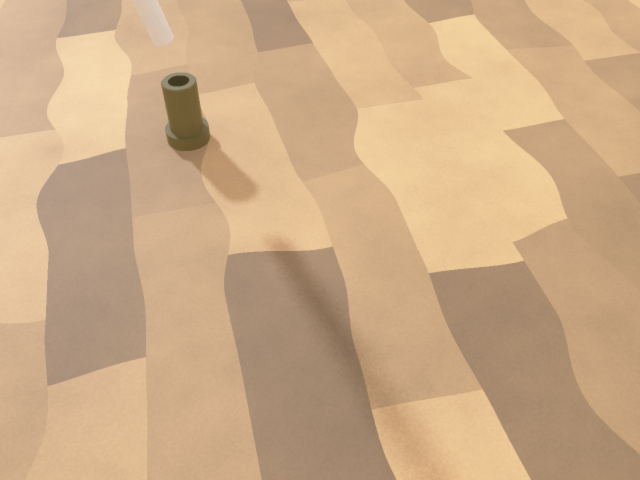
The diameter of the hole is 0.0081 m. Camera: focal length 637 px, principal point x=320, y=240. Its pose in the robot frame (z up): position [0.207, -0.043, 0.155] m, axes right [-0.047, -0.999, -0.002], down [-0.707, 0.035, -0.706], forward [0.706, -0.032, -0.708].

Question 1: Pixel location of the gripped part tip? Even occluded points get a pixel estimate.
x=163, y=39
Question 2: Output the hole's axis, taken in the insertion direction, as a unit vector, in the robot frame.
[0.00, 0.00, -1.00]
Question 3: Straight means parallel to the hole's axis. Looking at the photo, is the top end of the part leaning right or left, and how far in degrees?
Left, 13.4°
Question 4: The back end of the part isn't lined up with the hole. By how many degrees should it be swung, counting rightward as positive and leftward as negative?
+13.4°
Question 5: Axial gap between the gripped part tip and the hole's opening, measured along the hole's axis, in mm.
18.7 mm
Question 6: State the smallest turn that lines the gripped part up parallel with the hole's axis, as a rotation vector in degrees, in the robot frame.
[13, 5, 0]
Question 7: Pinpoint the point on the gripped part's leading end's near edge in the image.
x=164, y=45
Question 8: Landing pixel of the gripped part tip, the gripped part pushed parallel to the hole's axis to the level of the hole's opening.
x=172, y=86
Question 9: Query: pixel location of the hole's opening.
x=178, y=80
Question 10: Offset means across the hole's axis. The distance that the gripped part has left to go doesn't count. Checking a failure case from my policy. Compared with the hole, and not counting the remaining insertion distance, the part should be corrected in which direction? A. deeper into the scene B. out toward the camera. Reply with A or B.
A
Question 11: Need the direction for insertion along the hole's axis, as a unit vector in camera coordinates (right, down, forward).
[0.00, 0.71, 0.71]
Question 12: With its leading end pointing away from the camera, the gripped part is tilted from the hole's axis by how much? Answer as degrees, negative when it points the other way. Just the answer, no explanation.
2.7
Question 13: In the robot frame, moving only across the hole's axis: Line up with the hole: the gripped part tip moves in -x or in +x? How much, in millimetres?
3.7 mm +x
